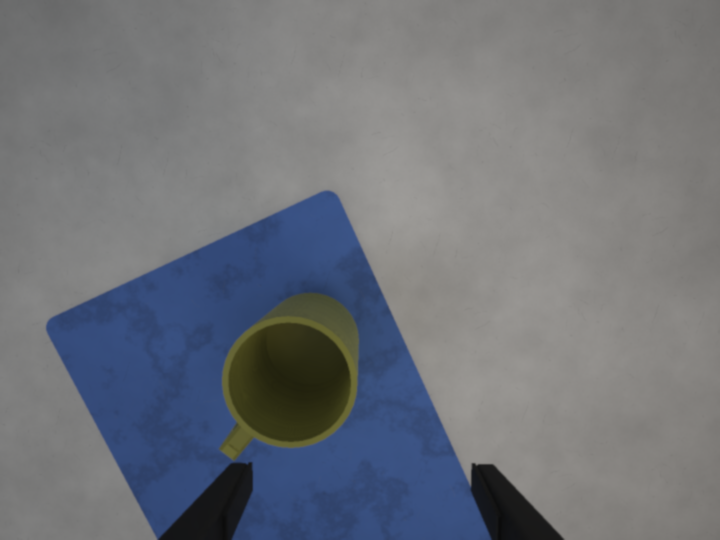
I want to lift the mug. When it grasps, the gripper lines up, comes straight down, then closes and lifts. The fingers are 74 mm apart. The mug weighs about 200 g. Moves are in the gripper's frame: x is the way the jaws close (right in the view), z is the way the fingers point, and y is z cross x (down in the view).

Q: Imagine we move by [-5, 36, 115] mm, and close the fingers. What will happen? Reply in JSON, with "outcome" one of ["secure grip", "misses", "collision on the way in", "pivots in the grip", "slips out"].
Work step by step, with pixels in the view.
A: Open fingertips: [297, 418] and [412, 419]
Their height above the table: 54 mm
Way in: a finger hits the mug at [286, 447].
Answer: {"outcome": "collision on the way in"}

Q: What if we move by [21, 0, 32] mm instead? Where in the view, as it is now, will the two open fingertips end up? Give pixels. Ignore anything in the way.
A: [324, 429] and [499, 429]

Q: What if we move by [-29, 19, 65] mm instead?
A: [233, 431] and [377, 432]

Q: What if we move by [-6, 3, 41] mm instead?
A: [265, 426] and [430, 427]

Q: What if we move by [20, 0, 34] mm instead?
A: [321, 427] and [494, 427]

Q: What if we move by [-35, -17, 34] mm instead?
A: [193, 388] and [367, 388]

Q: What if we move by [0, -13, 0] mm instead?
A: [252, 439] and [471, 440]

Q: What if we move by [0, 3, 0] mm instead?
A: [253, 484] and [470, 485]

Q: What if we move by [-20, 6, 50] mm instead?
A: [241, 423] and [398, 423]
